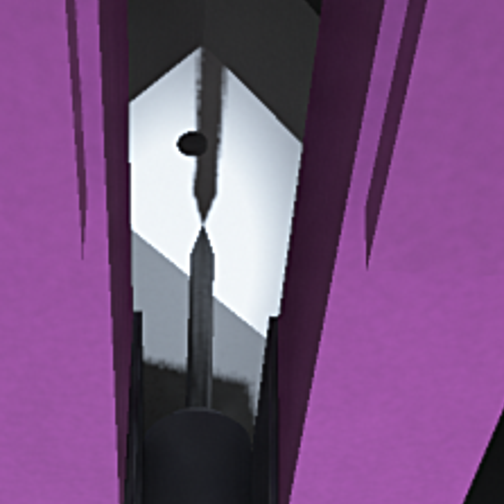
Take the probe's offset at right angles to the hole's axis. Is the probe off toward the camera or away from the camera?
away from the camera
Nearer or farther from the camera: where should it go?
nearer
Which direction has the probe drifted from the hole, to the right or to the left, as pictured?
It has drifted to the right.
